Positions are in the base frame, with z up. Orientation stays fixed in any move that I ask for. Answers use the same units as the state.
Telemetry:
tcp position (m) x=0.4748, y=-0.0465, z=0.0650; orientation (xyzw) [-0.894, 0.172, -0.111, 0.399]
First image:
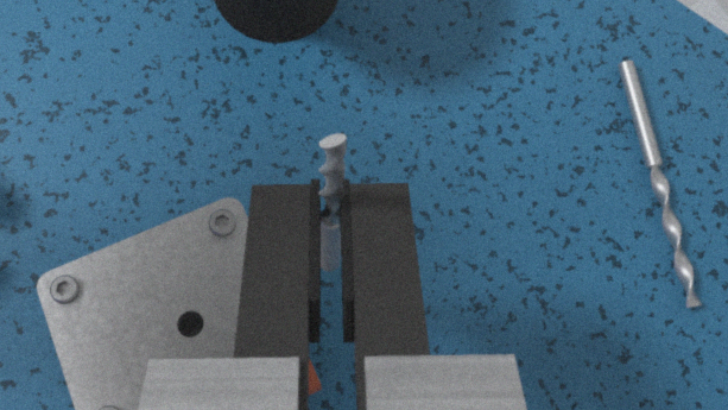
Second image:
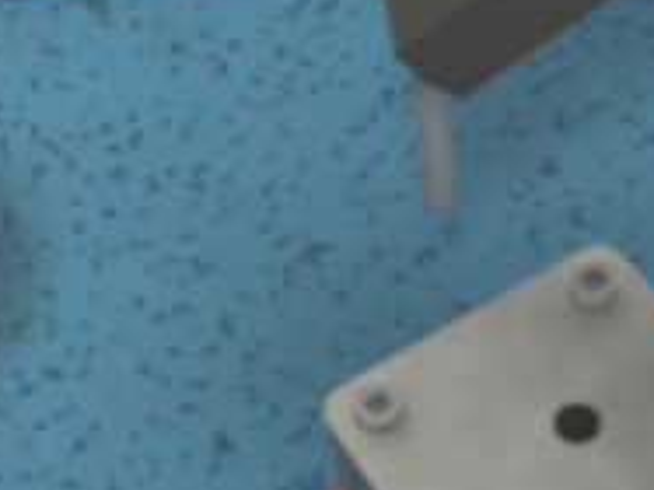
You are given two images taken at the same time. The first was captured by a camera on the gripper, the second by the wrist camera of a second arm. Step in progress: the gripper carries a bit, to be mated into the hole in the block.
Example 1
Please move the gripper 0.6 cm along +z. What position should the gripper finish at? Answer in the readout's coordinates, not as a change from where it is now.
x=0.4748, y=-0.0465, z=0.0710
